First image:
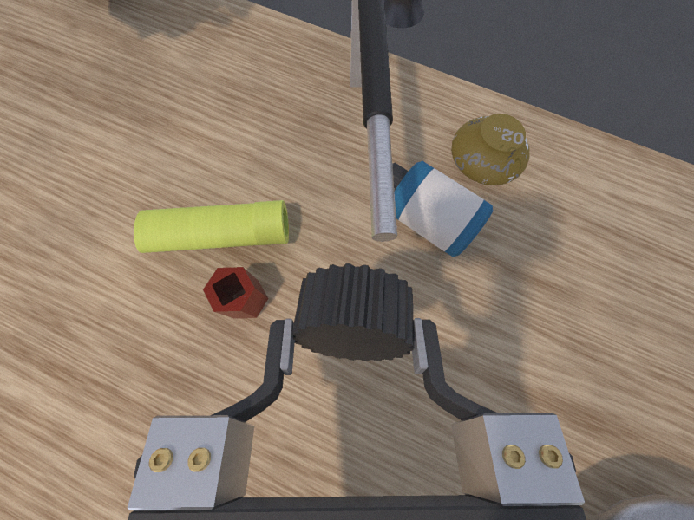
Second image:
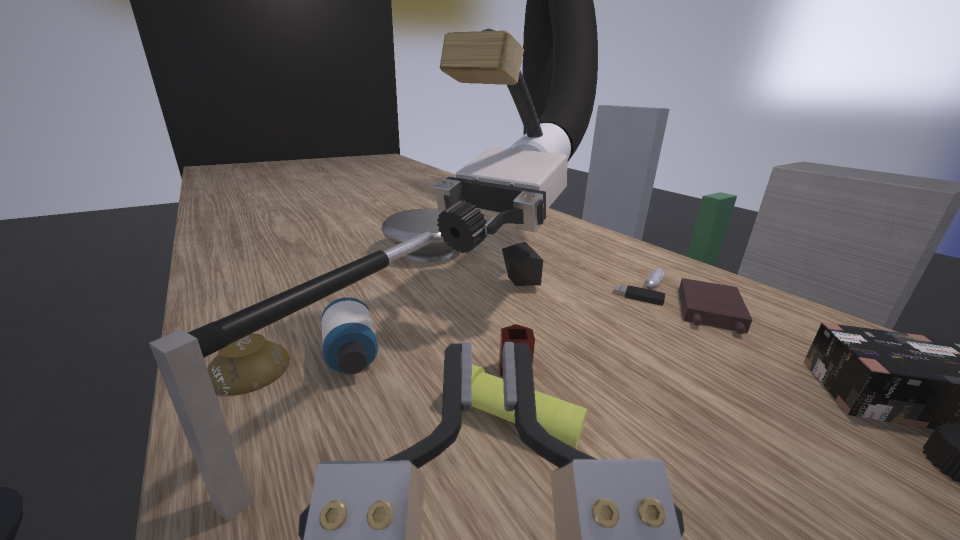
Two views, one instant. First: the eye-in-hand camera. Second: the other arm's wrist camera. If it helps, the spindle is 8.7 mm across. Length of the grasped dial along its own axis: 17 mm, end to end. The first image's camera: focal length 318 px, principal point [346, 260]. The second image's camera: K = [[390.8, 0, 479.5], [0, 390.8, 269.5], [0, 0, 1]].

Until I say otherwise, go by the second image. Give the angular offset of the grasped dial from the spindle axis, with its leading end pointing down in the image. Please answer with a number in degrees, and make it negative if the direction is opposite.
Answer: 8
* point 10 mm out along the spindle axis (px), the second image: [437, 233]

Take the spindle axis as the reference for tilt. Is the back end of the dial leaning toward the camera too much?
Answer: Yes

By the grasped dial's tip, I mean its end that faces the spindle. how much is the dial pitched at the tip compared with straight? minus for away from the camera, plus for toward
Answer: -14°
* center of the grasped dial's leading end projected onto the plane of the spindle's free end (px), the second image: [440, 239]
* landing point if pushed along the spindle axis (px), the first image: [355, 237]
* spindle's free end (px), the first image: [384, 237]
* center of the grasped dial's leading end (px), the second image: [455, 232]
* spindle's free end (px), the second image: [428, 237]
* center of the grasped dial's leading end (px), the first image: [356, 291]

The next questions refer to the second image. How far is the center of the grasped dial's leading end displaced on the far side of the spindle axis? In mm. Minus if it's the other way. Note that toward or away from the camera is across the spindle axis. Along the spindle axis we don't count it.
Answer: -8.8

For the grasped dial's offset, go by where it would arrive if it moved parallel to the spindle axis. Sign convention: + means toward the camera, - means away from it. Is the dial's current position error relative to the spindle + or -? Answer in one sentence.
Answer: The error is +.
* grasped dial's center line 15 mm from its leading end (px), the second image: [467, 223]
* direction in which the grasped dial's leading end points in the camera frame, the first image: [0.10, -0.85, 0.51]
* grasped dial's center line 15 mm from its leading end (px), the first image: [352, 337]
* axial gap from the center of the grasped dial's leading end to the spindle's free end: 18.8 mm

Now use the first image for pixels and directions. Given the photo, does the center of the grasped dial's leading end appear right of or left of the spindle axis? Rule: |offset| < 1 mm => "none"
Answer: left

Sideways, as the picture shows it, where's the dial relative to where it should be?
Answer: Too far left

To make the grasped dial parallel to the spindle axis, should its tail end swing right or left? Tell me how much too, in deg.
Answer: right, 6°

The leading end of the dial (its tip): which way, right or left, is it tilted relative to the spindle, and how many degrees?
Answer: Right, 6°
